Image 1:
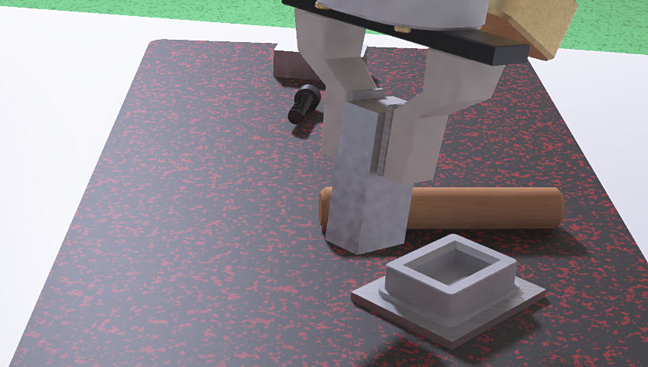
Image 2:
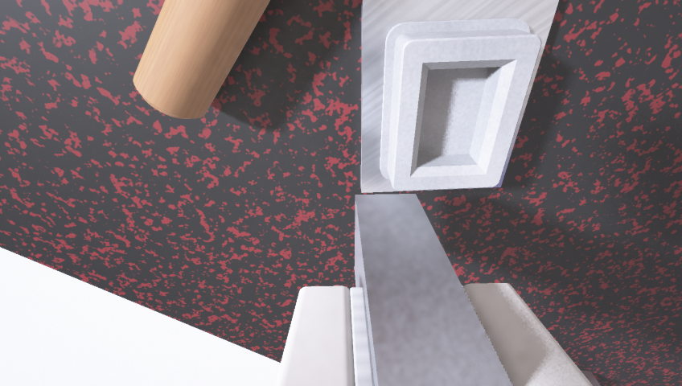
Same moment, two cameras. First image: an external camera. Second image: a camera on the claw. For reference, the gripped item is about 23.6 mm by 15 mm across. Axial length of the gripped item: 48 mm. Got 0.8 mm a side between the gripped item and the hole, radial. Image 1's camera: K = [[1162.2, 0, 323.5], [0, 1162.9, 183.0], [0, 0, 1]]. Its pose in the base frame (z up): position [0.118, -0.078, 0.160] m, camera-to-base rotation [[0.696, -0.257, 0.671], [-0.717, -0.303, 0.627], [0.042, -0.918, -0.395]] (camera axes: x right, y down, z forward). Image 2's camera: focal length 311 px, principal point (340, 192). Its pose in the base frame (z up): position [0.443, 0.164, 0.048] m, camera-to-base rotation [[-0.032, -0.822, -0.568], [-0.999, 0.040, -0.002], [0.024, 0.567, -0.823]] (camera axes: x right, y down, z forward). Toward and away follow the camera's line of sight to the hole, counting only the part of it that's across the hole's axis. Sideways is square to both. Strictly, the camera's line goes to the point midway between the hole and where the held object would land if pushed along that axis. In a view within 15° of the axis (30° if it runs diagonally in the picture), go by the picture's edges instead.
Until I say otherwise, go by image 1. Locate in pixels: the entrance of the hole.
(452, 262)

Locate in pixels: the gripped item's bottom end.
(364, 241)

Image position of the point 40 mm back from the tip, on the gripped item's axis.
(382, 128)

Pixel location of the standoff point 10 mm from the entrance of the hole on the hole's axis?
(454, 236)

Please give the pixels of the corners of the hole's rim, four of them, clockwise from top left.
(410, 265), (455, 243), (493, 259), (448, 282)

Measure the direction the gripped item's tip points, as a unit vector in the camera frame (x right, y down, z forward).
[-0.13, 0.95, 0.30]

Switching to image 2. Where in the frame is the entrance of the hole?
(457, 124)

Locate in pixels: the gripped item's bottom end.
(383, 233)

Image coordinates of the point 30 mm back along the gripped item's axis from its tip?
(405, 328)

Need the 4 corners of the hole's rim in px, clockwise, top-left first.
(430, 71), (505, 68), (480, 168), (417, 170)

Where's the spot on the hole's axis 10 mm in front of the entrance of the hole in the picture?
(473, 142)

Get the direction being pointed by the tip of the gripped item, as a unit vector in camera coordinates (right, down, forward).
[-0.01, -0.45, 0.89]

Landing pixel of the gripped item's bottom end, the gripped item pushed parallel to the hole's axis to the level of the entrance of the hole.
(378, 211)

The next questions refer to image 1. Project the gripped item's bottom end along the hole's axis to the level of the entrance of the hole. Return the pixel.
(363, 266)

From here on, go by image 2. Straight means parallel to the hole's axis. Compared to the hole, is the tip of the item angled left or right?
Left.

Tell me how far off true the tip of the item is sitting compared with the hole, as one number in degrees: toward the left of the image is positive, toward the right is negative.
3°

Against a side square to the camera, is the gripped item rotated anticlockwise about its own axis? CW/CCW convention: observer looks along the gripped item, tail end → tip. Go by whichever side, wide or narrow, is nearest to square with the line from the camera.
no

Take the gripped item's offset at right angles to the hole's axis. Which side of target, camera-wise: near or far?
Far.

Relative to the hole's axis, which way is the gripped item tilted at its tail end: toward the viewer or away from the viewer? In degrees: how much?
toward, 7°
